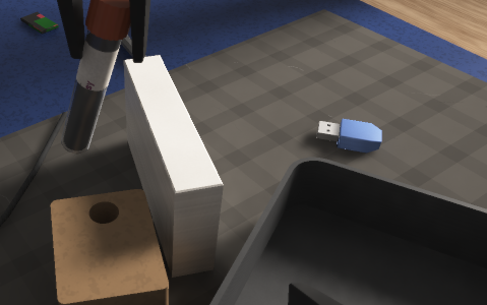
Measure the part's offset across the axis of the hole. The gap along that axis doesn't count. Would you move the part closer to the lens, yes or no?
Yes
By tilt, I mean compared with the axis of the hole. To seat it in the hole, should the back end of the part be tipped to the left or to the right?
left
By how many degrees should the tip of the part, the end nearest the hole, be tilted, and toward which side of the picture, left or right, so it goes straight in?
17° to the right
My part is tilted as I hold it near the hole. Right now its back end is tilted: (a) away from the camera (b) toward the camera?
b
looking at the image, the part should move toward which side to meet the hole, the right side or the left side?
the right side
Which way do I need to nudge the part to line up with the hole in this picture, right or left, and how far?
Right, 8.9 mm
